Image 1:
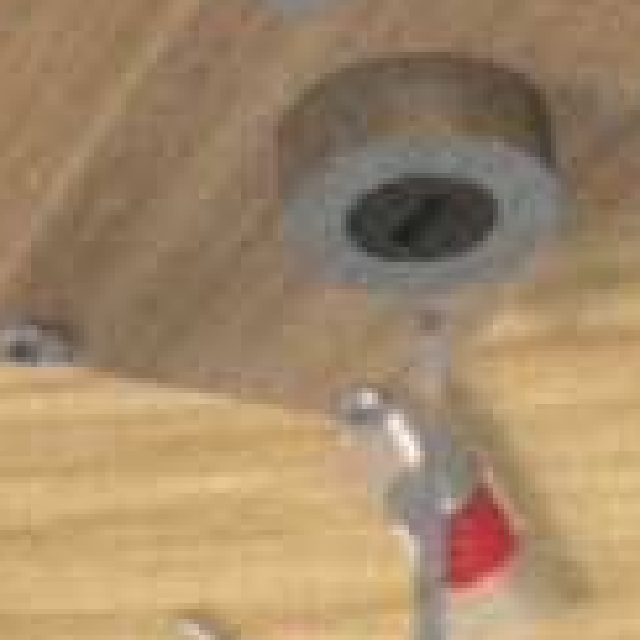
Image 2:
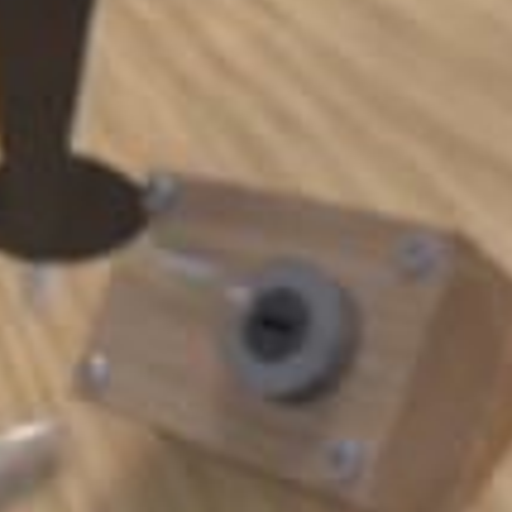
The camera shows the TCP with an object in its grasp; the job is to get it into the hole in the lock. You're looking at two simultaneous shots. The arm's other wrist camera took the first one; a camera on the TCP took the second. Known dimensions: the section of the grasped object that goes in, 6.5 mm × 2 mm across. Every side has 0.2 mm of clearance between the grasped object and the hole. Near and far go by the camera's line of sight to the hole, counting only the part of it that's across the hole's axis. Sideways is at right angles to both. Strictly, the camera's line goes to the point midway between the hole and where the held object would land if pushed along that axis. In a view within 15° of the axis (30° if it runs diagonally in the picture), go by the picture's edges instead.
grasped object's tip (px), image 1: [430, 313]
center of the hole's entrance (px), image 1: [421, 220]
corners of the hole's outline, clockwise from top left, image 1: [429, 193], [456, 200], [413, 245], [387, 239]
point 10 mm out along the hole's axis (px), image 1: [433, 328]
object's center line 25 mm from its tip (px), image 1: [428, 623]
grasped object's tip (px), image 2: [248, 306]
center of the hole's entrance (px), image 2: [275, 325]
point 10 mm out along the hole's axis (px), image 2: [241, 306]
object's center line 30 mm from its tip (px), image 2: [103, 234]
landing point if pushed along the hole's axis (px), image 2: [279, 323]
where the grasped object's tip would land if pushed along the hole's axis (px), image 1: [420, 215]

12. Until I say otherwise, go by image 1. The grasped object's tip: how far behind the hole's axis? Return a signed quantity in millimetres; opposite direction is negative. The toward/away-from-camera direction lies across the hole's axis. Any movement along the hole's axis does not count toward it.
-0.7

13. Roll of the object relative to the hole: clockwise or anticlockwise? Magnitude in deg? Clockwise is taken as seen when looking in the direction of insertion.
anticlockwise, 30 deg

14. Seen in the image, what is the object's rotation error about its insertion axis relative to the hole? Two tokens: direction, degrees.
anticlockwise 30

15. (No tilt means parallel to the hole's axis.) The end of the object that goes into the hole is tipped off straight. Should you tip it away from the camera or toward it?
away

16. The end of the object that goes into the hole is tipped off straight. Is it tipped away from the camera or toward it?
toward

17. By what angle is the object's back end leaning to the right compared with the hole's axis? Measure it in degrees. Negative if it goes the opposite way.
-6

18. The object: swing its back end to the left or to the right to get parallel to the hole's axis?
right

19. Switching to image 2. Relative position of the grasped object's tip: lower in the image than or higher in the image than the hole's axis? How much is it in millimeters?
higher, 0.5 mm
